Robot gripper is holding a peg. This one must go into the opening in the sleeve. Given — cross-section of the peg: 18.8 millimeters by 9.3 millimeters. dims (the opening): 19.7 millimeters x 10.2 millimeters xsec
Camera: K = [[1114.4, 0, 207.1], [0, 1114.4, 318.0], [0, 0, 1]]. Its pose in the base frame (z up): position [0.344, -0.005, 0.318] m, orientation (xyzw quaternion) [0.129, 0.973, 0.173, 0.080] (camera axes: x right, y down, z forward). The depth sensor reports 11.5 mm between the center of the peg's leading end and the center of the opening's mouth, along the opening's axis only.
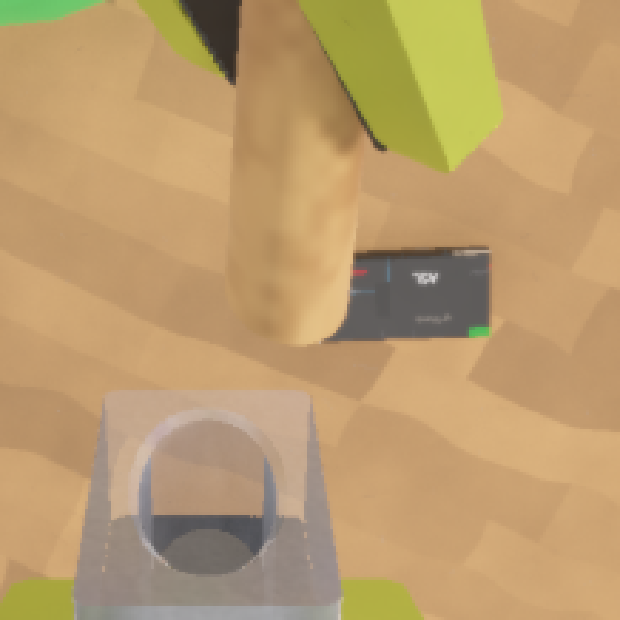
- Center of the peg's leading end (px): x=285, y=288
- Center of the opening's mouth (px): x=207, y=482
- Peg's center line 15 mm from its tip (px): x=301, y=94
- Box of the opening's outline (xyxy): [138, 413, 277, 567]
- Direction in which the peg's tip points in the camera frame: [-0.05, 0.90, 0.44]
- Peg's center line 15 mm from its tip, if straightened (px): x=291, y=94
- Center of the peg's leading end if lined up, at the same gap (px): x=207, y=343
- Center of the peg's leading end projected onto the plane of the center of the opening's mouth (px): x=280, y=418
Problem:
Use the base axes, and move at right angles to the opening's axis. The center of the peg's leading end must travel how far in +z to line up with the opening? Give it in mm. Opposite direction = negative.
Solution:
+10
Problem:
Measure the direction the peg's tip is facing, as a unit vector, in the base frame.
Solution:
[0.33, 0.94, -0.08]
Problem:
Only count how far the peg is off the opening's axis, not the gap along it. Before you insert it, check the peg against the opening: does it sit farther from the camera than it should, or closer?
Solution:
Farther
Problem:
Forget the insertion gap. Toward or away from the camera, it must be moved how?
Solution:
Toward the camera
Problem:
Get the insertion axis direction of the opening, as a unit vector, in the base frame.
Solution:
[0.29, 0.95, -0.09]
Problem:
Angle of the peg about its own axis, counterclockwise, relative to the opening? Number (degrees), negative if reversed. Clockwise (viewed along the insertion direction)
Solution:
0
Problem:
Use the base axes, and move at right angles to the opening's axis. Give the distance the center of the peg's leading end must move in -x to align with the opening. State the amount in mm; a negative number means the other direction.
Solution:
-5
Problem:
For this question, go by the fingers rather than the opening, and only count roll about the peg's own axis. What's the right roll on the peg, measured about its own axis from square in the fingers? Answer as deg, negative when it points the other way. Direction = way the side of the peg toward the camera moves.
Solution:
-31
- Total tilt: 3 degrees
